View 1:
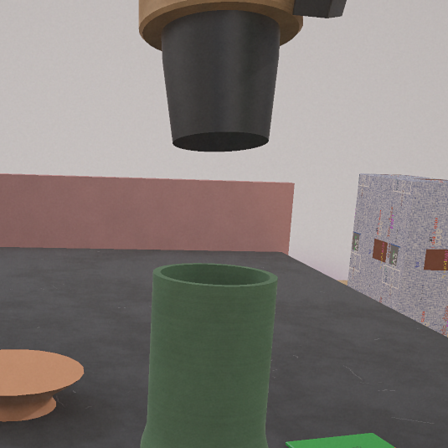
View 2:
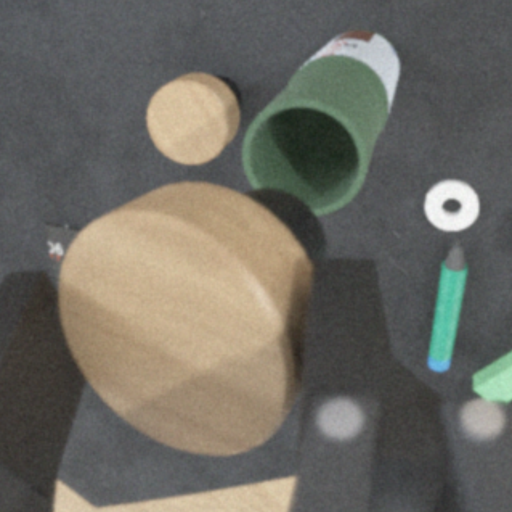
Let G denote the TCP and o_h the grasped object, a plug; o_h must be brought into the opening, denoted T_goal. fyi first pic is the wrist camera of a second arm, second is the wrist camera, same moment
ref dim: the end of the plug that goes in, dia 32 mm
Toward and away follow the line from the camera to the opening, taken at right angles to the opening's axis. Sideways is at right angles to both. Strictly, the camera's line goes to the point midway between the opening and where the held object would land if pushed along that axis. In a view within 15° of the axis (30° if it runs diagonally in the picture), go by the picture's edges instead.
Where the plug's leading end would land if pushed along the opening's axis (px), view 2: (306,176)
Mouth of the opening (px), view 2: (303,160)
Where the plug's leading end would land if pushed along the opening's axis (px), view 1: (212,276)
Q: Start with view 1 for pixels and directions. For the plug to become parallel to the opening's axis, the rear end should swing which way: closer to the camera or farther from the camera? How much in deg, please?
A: 12° closer
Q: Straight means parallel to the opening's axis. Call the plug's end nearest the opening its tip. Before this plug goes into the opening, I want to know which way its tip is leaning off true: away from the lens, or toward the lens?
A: Toward the lens
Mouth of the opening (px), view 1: (215,273)
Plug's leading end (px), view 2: (271,243)
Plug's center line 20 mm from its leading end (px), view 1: (220,69)
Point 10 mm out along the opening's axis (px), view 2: (295,174)
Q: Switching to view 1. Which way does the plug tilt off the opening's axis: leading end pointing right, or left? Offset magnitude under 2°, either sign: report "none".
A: Right
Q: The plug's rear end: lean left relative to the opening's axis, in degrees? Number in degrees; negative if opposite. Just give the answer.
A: 4
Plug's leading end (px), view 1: (220,142)
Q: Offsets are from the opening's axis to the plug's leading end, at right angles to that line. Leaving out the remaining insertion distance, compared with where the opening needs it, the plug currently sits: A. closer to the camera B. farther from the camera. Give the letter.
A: A
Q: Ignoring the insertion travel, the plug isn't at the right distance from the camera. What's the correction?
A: Move it farther from the camera.
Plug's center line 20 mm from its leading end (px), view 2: (233,279)
